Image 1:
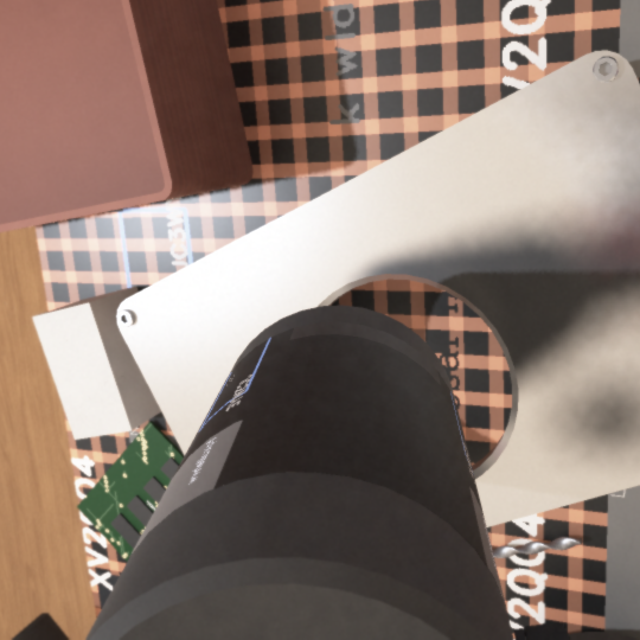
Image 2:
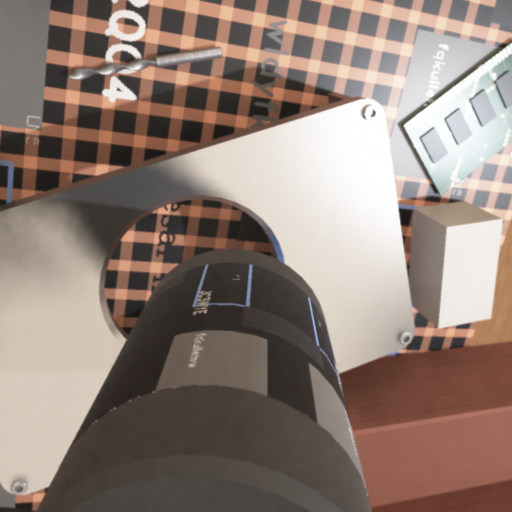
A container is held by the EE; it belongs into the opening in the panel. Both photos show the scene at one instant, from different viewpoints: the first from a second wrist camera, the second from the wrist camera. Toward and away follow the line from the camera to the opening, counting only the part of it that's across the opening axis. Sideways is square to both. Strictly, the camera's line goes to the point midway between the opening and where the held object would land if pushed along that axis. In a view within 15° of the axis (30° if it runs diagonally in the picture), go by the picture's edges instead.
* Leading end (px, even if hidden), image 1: (339, 414)
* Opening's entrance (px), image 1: (399, 388)
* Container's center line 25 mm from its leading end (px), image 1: (333, 459)
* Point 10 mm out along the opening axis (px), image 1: (389, 400)
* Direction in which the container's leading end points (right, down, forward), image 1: [0.03, -0.27, 0.96]
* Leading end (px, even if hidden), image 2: (233, 335)
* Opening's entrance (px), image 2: (196, 286)
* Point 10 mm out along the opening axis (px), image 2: (201, 298)
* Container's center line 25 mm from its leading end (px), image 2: (229, 372)
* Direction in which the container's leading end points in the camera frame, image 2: [0.03, -0.27, 0.96]
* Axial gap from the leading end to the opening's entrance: 30 mm
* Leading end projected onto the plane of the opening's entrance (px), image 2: (213, 296)
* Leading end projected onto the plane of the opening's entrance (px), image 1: (375, 376)
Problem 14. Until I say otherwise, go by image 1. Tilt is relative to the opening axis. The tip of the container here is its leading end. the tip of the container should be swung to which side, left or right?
right
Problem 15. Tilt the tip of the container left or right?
Right
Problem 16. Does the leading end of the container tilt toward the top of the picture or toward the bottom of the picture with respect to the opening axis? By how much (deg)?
1° up
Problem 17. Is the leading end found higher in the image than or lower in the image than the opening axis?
Higher
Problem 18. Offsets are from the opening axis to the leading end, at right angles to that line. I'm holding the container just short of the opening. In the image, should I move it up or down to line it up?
down
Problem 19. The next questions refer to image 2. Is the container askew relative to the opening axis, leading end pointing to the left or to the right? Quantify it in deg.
14° right
